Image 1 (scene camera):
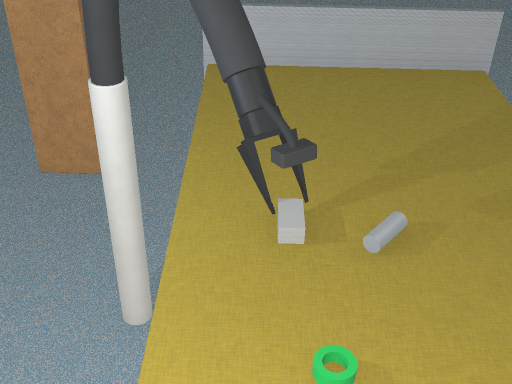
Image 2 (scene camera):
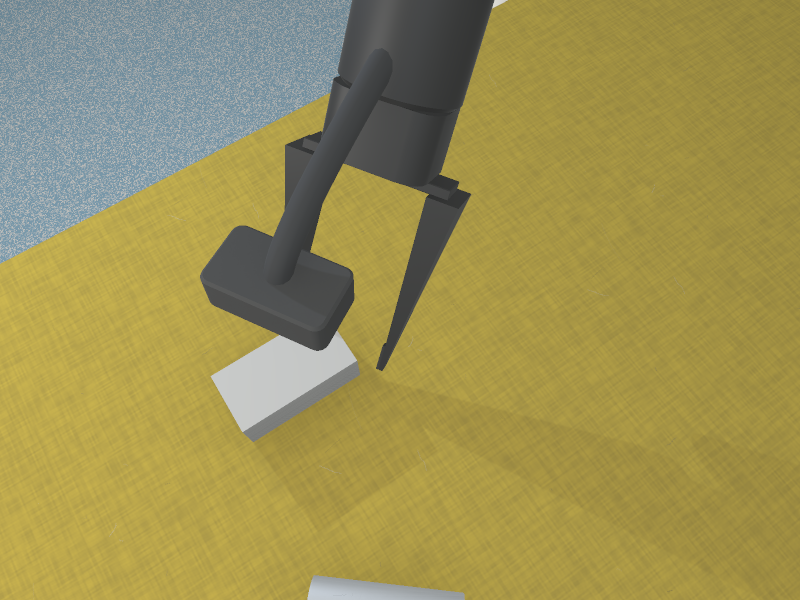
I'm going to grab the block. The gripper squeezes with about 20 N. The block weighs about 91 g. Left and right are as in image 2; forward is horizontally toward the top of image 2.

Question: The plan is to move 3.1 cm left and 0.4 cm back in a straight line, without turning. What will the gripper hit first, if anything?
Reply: The block
